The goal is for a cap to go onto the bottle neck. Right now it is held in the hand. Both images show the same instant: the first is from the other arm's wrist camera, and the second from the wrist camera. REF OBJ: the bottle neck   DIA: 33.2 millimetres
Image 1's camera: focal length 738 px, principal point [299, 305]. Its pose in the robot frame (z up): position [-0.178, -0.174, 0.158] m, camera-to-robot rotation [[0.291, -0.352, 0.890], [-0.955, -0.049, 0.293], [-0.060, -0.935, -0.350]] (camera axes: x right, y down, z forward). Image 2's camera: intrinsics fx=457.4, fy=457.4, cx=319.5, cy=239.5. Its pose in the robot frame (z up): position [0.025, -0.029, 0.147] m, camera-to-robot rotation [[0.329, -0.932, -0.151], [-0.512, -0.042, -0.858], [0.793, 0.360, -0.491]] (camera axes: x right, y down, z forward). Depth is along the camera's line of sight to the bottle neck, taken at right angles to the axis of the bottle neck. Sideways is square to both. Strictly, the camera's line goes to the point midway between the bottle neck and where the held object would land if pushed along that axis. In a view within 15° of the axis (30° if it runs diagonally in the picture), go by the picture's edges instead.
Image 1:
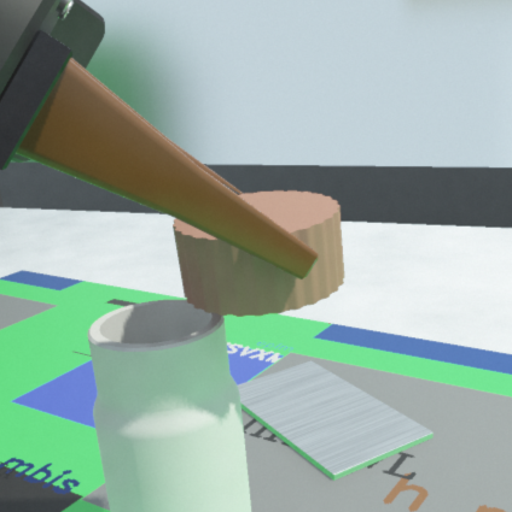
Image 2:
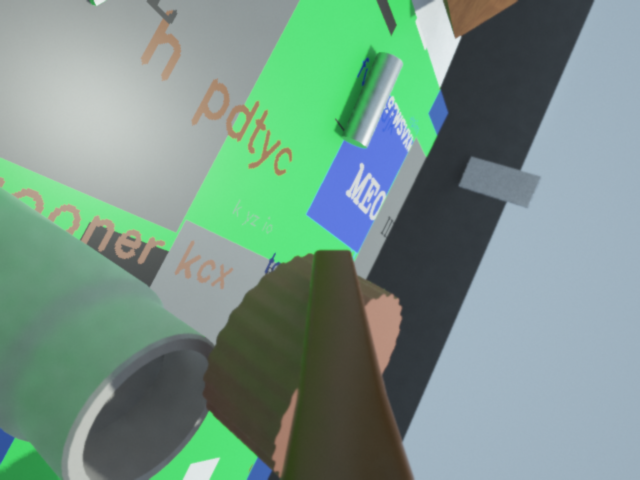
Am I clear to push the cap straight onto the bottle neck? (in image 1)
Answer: Not yet. Swing the cap's rear end 2 degrees right and 2 degrees to the far side, pivoting on its leading end. Shift the cap 27.6 mm left and 4.1 mm to the near side. Then guide it straight on.
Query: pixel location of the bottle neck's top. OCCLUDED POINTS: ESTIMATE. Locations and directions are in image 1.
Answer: [156, 321]
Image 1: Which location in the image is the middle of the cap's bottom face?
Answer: [264, 283]
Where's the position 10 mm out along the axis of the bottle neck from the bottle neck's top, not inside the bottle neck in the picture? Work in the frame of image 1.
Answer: [151, 283]
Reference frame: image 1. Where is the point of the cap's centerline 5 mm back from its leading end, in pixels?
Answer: [262, 264]
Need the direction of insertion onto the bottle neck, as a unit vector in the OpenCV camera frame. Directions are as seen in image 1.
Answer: [0.06, 0.93, 0.35]
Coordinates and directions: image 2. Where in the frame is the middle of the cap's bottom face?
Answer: [278, 337]
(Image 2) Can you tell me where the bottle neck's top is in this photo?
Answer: [155, 416]
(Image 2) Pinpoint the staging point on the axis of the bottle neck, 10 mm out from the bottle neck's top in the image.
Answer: [190, 448]
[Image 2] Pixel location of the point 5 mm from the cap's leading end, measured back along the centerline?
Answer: [295, 349]
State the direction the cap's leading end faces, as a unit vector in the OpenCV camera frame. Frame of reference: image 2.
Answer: [-0.77, -0.41, 0.50]
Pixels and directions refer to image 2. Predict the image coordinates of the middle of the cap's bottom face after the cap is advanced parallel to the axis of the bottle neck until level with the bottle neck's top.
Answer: [259, 325]
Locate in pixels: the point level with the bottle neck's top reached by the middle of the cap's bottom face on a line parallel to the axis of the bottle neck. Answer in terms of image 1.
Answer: [266, 304]
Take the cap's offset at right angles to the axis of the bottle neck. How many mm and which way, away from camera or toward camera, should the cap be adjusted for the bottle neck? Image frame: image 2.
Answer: 10.9 mm toward the camera.
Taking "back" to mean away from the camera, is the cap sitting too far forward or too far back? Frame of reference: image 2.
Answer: too far back
